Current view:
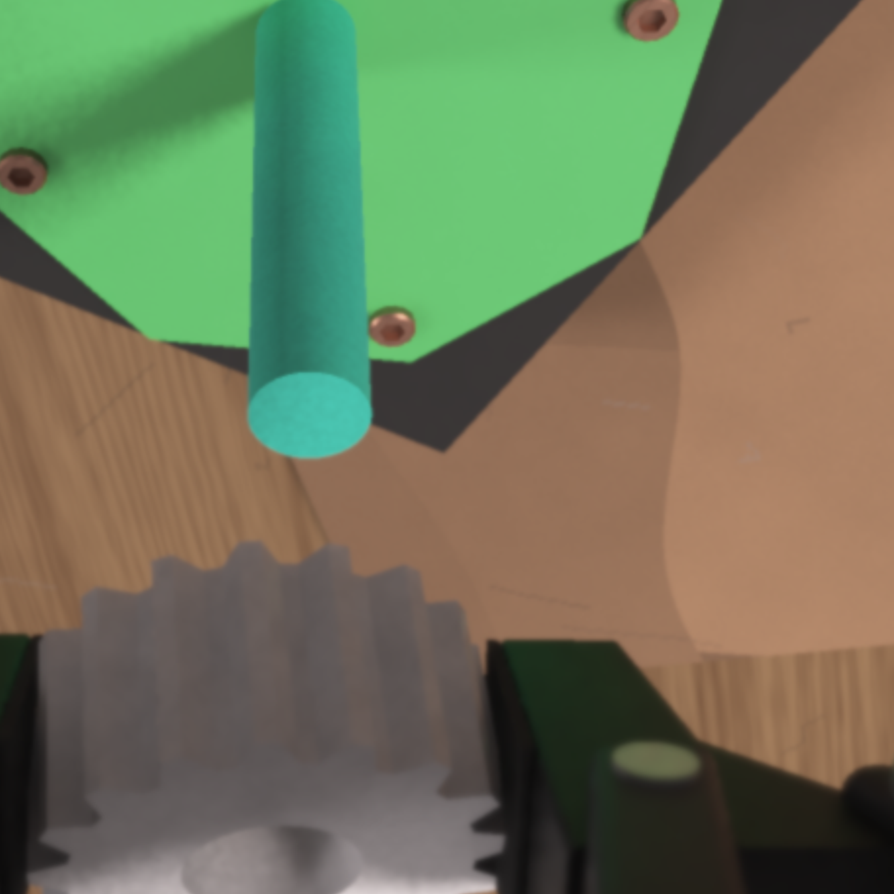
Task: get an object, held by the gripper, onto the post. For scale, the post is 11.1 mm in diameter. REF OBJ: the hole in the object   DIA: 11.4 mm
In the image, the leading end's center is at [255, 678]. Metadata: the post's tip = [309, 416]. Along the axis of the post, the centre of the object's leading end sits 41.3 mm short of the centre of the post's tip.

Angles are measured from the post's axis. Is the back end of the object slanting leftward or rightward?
It slants rightward.
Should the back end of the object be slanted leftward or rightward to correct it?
It should be slanted leftward.
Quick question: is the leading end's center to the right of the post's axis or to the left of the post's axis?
Left
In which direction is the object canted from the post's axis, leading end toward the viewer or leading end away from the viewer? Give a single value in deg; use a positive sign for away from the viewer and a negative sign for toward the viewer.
-2.2
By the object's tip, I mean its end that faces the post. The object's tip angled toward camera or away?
toward
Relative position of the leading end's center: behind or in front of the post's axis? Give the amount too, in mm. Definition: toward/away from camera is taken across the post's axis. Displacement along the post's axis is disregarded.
17 mm in front
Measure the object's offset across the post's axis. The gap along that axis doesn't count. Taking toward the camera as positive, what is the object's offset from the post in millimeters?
17 mm
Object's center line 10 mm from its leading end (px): [266, 808]
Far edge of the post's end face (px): [308, 457]
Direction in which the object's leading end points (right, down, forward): [-0.07, -0.76, 0.64]
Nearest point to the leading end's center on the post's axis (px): [313, 815]
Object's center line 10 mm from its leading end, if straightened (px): [253, 806]
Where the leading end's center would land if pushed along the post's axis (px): [261, 270]
